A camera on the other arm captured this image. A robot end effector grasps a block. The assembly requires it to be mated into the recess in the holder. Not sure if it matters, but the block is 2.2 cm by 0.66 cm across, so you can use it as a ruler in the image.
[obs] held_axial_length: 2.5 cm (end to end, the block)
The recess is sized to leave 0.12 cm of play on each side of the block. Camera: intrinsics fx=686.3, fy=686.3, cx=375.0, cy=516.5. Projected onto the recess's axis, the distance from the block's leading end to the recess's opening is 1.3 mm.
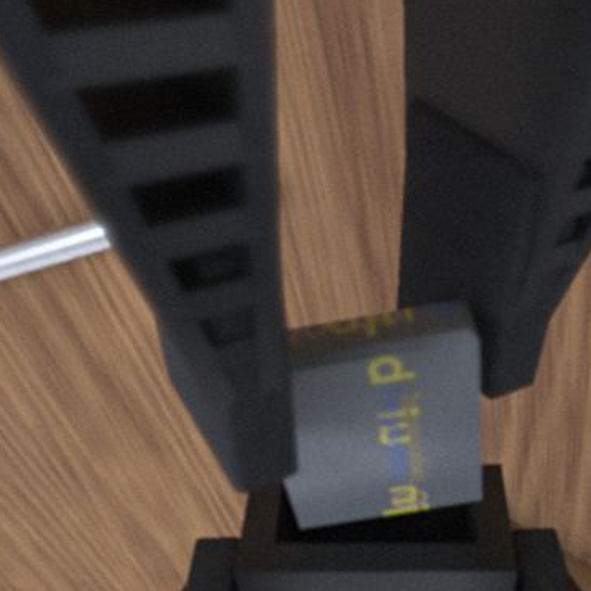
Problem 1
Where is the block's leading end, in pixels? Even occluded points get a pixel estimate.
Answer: (388, 498)
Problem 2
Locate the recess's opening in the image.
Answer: (375, 514)
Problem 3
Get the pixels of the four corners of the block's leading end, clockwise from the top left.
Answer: (307, 496), (466, 471), (473, 500), (309, 526)
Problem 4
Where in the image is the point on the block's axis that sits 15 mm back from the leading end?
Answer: (372, 407)
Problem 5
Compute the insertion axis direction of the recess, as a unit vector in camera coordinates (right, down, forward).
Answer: [0.02, 0.65, 0.76]
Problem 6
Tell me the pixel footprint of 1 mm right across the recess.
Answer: 8.1
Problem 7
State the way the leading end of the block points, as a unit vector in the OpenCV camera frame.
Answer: [0.13, 0.63, 0.77]
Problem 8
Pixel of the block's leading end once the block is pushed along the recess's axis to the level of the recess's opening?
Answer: (388, 505)
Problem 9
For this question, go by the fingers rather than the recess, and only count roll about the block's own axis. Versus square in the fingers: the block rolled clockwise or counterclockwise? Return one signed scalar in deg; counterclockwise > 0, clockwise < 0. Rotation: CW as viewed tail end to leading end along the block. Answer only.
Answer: -25
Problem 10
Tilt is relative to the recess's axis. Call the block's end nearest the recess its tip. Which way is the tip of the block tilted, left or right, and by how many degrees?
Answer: Right, 6 degrees
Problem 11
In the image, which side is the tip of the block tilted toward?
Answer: Right
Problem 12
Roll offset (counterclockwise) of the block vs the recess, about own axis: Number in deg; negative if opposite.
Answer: 6
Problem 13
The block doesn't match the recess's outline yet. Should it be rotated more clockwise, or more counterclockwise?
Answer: It should be rotated more clockwise.
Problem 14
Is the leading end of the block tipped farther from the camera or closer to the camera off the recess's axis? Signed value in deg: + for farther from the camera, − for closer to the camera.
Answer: 1
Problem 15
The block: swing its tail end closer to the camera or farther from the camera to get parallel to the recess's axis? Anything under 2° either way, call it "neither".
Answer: neither
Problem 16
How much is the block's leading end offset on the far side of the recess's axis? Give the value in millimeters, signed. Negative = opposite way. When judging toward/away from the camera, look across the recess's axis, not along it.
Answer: 1.5
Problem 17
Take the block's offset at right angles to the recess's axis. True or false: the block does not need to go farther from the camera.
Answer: True
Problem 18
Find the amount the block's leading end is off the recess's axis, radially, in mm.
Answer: 2.2
